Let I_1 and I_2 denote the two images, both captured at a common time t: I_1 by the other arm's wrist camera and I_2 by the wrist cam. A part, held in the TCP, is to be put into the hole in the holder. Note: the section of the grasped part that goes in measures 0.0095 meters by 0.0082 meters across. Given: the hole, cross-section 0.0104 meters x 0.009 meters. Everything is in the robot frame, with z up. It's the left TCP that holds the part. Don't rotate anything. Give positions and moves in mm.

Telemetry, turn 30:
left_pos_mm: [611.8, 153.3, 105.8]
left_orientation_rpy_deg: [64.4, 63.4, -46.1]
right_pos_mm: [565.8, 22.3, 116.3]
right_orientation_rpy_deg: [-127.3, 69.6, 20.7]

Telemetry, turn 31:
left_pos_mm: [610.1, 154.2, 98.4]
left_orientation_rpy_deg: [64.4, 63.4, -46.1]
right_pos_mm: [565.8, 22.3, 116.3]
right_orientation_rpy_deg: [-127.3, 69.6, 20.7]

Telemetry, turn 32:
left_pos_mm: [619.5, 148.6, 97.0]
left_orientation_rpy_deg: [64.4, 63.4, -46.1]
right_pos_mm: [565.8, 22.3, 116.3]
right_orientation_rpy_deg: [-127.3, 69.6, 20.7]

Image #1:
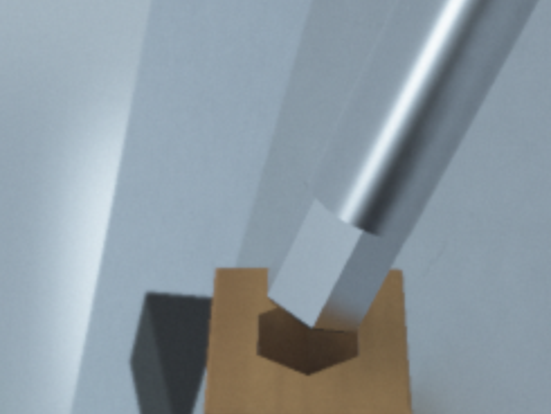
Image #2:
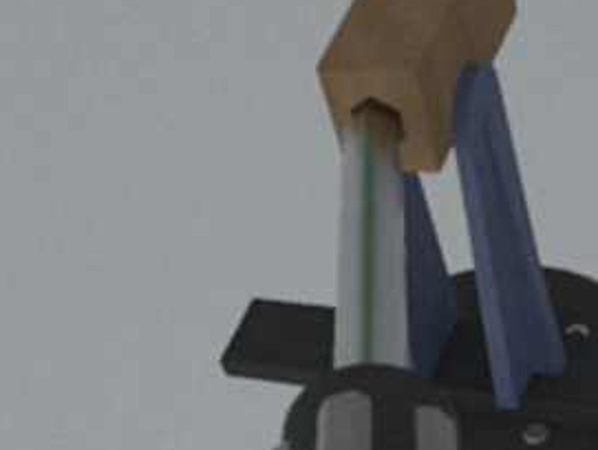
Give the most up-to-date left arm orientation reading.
[64.4, 63.4, -46.1]
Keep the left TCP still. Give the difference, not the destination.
[0.0, 0.0, 0.0]
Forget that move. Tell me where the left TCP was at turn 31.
[610.1, 154.2, 98.4]
